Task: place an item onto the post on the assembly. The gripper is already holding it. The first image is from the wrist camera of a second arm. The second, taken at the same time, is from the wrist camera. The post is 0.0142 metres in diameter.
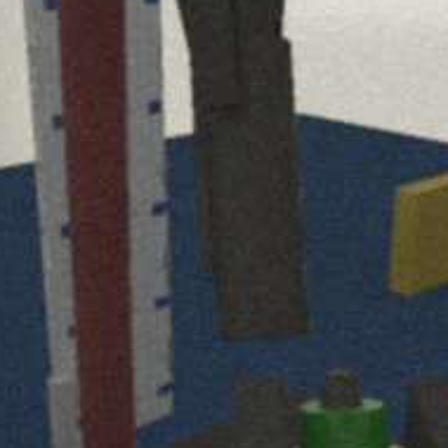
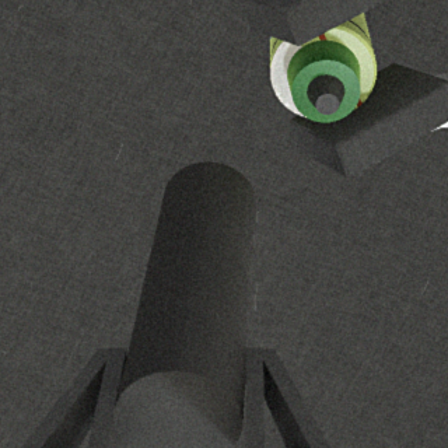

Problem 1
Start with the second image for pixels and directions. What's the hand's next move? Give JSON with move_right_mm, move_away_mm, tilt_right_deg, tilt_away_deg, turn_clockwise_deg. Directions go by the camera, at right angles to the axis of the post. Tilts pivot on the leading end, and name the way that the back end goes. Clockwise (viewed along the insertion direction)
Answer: {"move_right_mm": 21.5, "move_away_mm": -18.2, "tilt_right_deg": 1, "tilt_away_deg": 0, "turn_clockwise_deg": 0}
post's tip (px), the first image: (338, 372)
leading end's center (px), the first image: (264, 336)
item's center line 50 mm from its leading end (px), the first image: (248, 74)
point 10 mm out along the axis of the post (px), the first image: (334, 308)
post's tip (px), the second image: (327, 104)
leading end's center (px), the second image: (210, 201)
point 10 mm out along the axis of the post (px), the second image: (330, 130)
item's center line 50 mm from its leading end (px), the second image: (182, 392)
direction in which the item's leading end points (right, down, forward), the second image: [0.04, -0.46, 0.89]
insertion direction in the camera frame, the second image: [0.01, -0.46, 0.89]
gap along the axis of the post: 4 mm
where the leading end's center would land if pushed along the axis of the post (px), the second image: (211, 190)
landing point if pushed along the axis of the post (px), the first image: (265, 357)
